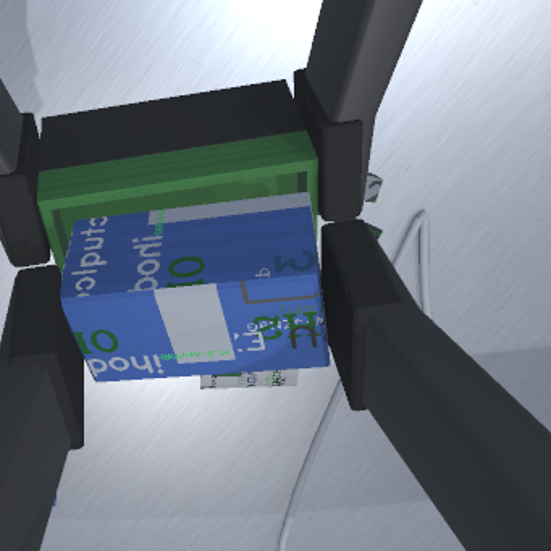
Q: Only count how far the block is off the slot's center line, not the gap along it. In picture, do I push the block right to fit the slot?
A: No
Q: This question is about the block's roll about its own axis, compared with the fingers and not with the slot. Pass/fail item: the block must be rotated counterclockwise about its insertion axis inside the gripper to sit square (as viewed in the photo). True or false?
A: False
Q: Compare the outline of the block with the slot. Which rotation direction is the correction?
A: Clockwise
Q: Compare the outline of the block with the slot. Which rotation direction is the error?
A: Counterclockwise
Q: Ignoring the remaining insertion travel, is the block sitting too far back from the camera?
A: No.
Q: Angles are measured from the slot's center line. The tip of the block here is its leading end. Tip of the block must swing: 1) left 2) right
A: 1
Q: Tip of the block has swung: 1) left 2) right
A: 2
